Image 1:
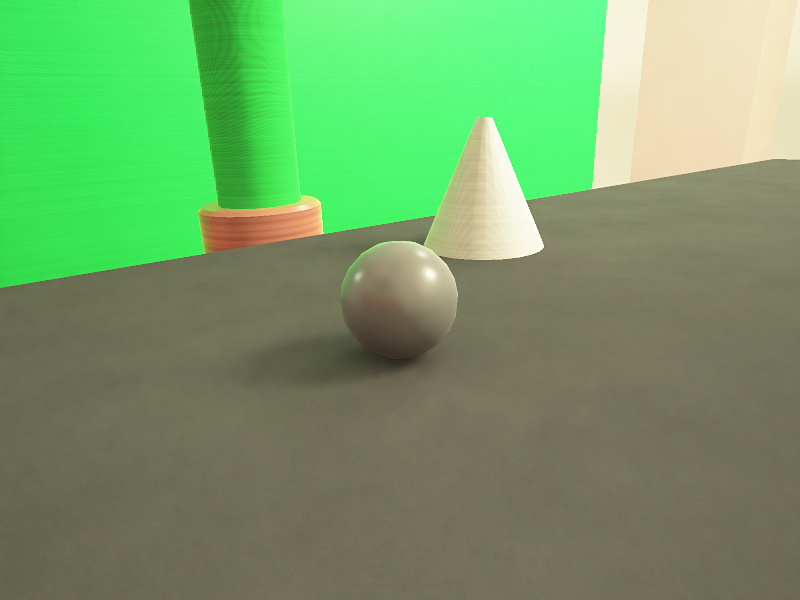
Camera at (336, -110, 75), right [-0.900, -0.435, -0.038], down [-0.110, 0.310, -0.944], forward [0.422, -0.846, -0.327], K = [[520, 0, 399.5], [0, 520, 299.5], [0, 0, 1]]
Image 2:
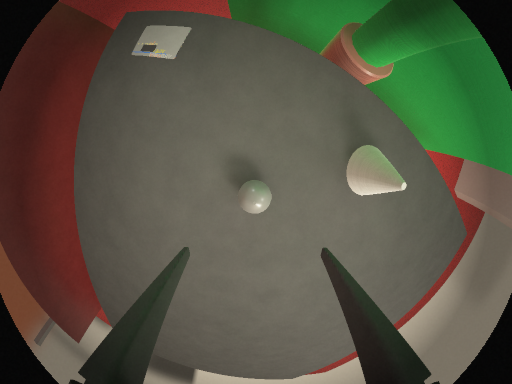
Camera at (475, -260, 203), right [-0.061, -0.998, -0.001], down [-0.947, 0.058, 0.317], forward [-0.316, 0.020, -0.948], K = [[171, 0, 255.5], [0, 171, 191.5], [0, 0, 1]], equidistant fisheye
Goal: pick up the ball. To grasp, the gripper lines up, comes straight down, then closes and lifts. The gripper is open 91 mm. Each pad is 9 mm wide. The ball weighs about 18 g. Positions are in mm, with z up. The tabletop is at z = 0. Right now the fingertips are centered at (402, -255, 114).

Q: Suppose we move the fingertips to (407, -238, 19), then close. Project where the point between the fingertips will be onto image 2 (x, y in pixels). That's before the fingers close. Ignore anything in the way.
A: (240, 198)

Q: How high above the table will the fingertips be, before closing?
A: 19 mm

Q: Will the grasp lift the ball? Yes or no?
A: Yes

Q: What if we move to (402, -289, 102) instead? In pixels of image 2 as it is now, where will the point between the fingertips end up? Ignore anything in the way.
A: (302, 240)

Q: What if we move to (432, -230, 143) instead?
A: (193, 243)

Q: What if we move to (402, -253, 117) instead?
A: (252, 257)

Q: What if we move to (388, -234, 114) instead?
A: (226, 269)

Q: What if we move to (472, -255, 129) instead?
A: (245, 144)

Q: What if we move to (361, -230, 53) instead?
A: (234, 248)

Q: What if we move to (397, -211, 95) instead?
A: (201, 245)

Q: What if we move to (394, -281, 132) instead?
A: (298, 279)
